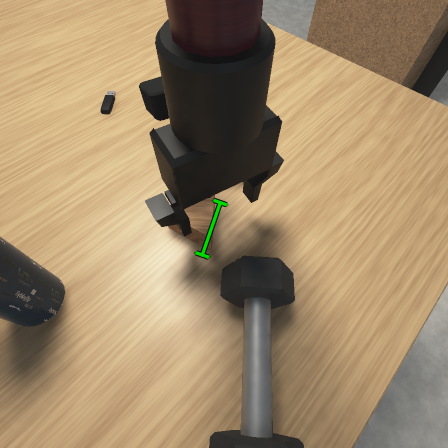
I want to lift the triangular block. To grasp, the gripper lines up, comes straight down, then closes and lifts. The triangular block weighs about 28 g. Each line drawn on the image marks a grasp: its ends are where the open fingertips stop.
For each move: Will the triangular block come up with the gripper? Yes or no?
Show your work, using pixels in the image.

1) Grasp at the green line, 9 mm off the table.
Open fingertips: (202, 254) and (220, 202)
Way in: clear.
The fingers overlap it by 25 mm from their tips.
Width at the pads: 51 mm
Once gripped, the pads press on it head-on.
Weight: about 28 g
Center of mass: (197, 222), 15 mm horizontally from the middle of where it's gripped
The pads can hold that.
Answer: Yes
